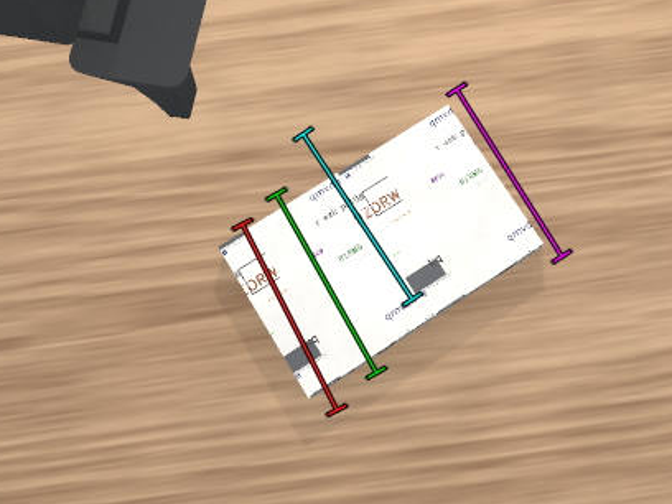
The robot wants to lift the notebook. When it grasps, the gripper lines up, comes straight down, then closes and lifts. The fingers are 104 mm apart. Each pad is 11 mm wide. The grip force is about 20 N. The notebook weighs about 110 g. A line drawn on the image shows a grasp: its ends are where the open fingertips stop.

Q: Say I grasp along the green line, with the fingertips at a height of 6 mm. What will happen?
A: It's held firmly, and lifts cleanly.
